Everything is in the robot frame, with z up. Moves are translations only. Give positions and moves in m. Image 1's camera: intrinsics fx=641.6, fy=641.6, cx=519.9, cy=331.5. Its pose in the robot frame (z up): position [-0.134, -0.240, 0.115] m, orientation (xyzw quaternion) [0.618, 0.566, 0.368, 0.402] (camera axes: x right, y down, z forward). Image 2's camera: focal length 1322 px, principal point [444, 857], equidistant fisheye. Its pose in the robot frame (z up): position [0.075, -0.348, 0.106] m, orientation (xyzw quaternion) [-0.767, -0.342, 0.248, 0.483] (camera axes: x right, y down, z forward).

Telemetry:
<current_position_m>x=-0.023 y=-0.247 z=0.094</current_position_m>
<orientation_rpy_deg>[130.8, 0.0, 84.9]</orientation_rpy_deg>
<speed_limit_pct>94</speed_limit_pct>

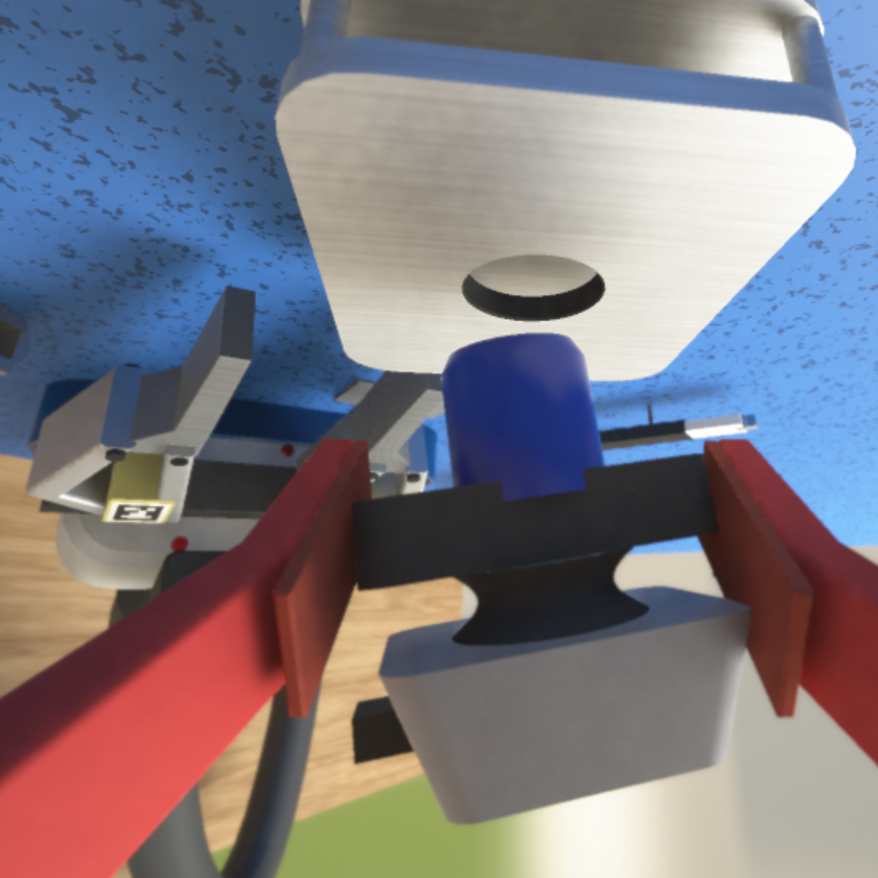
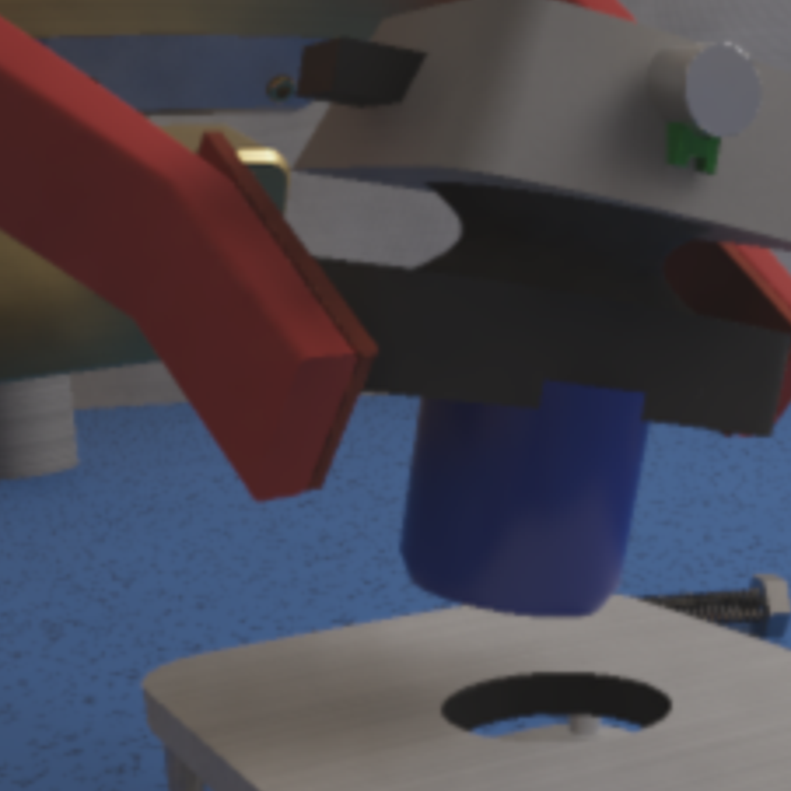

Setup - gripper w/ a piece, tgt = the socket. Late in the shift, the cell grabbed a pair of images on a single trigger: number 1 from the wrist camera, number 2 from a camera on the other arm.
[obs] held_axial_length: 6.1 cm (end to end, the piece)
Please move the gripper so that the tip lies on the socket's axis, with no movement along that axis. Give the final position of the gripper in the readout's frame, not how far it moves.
x=-0.019 y=-0.243 z=0.094
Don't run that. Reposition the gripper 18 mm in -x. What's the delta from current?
x=-0.018 y=0.000 z=0.000
